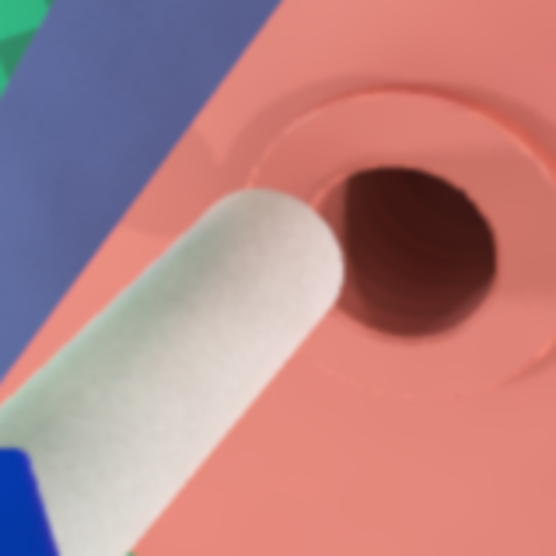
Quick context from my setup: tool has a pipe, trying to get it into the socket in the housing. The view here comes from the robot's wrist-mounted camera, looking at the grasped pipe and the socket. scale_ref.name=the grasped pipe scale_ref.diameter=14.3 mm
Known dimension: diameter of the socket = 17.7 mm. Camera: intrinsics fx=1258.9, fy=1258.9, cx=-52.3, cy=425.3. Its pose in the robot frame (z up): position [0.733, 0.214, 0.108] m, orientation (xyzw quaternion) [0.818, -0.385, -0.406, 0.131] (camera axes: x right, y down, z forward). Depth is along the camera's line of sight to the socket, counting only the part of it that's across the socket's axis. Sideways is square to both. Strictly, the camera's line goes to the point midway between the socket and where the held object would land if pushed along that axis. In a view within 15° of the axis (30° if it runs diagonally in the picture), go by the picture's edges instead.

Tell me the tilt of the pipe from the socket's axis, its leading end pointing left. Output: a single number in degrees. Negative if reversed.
-1
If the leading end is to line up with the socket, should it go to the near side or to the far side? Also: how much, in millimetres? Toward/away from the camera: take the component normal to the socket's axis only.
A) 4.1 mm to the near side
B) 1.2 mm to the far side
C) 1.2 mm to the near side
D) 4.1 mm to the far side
A
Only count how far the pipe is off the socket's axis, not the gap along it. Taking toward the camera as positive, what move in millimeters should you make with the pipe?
4.1 mm
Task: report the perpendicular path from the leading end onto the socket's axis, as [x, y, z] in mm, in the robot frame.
[4.7, -8.6, 0.0]
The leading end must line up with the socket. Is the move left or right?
right
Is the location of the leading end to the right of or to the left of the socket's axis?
left
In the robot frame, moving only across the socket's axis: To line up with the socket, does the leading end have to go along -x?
no
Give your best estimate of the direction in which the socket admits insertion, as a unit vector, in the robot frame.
[0.00, 0.00, -1.00]
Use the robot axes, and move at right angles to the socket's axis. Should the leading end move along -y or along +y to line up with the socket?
-y
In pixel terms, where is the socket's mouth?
x=395, y=257
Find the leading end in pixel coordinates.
x=267, y=260
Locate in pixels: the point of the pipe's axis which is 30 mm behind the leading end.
x=109, y=429
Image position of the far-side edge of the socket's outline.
x=342, y=316
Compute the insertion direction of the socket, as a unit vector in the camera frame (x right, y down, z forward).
[0.56, -0.53, 0.64]
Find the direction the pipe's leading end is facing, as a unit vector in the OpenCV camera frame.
[0.57, -0.52, 0.63]
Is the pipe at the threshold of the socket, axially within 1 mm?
no
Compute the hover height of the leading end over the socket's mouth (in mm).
6.8 mm
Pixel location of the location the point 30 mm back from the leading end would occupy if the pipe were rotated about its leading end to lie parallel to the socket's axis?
x=113, y=430
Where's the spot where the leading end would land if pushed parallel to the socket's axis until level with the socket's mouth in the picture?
x=295, y=229
